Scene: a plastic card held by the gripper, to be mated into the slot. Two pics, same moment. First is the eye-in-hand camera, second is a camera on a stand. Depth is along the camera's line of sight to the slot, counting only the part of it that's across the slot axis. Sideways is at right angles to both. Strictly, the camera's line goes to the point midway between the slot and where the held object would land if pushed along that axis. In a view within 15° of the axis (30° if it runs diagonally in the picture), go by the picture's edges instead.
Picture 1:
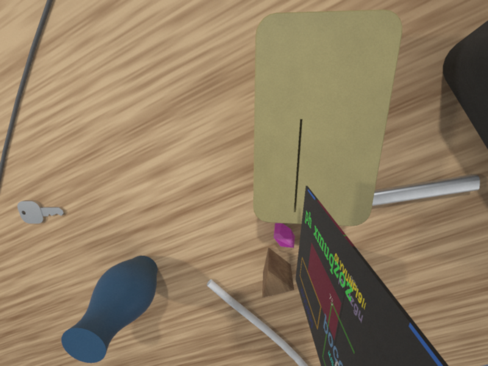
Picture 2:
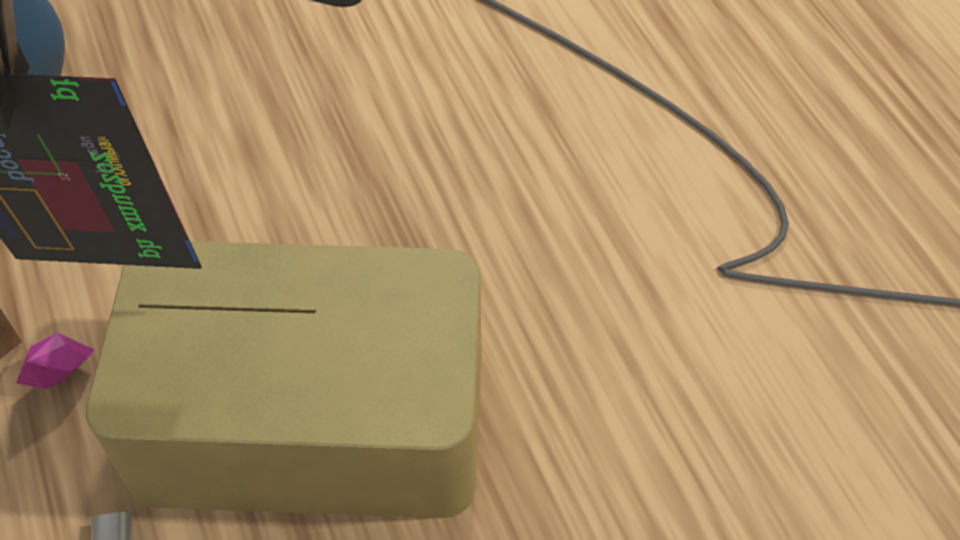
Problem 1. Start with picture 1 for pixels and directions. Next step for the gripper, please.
Swing the plastic card's rear end 5.2° to the left and 2.2° toward the viewer, pivoting on its leading end. Shift the plastic card 9 mm to the right and 28 mm toward the viewer. Then push it straight in.

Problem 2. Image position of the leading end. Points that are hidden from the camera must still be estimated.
(300, 235)

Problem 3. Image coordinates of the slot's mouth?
(297, 168)

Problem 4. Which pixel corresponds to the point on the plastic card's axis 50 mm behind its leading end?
(336, 315)

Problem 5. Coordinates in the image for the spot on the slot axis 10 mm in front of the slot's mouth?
(300, 173)

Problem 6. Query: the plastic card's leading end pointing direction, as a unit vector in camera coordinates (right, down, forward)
[-0.01, -0.31, 0.95]

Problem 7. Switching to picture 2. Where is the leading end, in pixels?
(108, 263)

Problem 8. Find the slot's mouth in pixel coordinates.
(226, 308)

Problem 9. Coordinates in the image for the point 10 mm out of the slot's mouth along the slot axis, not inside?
(220, 290)

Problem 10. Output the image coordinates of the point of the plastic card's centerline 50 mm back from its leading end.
(49, 165)

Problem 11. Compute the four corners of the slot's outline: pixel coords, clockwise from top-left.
(141, 304), (312, 309), (311, 313), (141, 307)

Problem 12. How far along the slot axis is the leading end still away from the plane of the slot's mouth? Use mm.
24 mm

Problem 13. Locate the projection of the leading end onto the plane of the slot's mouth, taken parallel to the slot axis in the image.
(129, 308)

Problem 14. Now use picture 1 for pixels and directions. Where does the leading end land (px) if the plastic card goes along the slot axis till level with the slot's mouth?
(296, 215)
